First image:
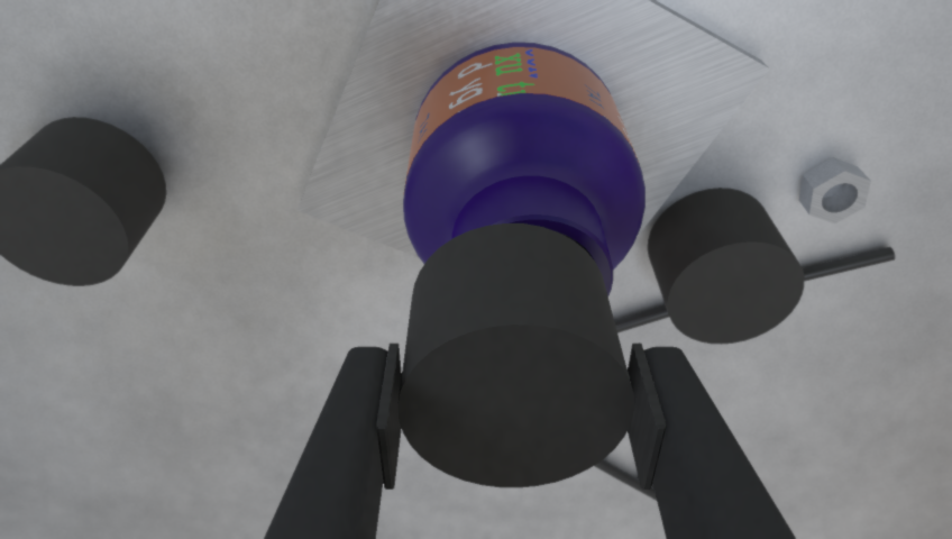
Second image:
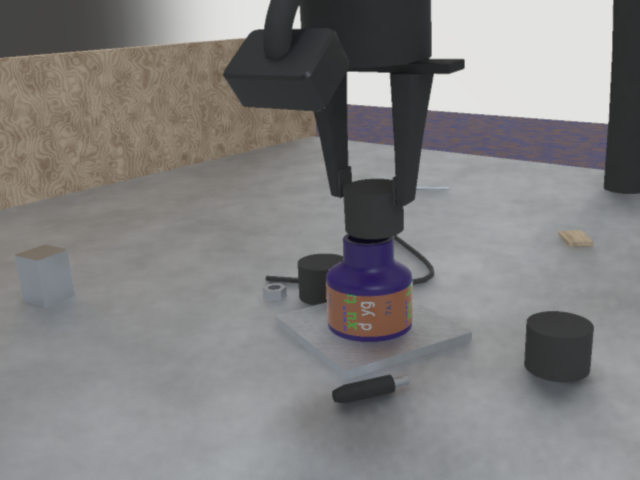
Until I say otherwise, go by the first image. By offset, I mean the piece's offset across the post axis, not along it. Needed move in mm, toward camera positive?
-0.7 mm
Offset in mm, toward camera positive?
0.7 mm
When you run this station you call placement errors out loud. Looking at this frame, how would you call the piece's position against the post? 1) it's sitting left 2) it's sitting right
1
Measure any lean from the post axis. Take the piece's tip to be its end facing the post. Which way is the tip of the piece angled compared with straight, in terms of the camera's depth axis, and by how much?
Away from the camera, 2°
